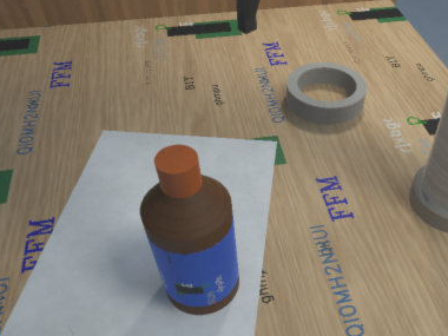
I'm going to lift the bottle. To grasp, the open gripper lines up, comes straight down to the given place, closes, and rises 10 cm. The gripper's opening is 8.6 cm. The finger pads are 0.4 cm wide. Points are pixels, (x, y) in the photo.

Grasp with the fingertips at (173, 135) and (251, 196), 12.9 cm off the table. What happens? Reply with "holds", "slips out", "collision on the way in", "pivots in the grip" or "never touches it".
never touches it
